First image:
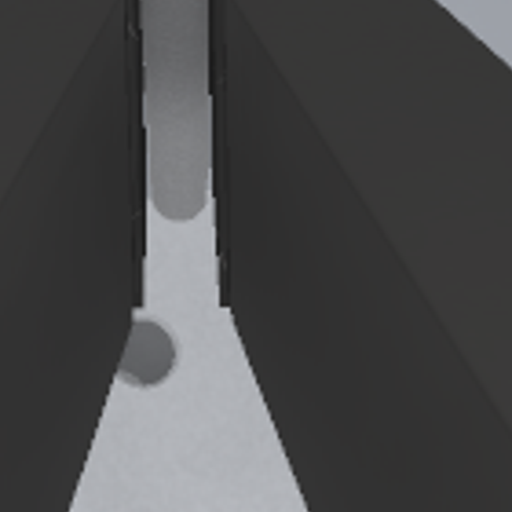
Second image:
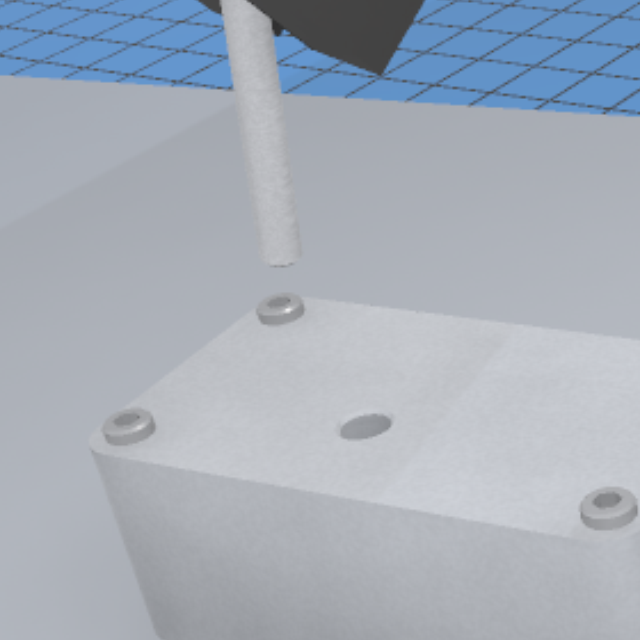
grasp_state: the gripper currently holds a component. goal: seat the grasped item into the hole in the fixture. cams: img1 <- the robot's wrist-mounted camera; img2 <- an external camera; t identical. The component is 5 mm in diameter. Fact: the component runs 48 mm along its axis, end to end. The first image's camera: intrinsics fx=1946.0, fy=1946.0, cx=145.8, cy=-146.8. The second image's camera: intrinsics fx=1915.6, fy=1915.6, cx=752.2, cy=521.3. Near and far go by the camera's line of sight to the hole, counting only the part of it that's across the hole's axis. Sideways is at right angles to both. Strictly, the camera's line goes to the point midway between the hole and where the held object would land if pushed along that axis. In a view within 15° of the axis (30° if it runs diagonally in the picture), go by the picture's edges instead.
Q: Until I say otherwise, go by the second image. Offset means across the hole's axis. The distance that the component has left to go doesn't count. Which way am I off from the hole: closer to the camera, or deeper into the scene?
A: Closer to the camera.
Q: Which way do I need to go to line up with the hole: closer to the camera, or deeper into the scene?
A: Deeper into the scene.
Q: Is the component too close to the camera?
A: Yes.
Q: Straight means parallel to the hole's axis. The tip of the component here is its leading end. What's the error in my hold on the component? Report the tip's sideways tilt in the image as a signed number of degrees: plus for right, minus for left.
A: -6°
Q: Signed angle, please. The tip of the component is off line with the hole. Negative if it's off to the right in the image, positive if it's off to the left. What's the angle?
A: 6°
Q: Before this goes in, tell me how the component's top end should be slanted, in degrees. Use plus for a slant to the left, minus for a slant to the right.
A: +6°
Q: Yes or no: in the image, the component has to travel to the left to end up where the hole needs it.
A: No
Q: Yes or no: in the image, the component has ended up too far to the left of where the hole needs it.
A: Yes
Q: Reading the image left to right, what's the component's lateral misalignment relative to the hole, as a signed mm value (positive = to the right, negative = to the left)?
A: -4.6 mm
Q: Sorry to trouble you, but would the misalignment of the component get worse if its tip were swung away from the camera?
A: Yes
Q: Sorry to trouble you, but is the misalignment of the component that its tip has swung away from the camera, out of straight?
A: Yes
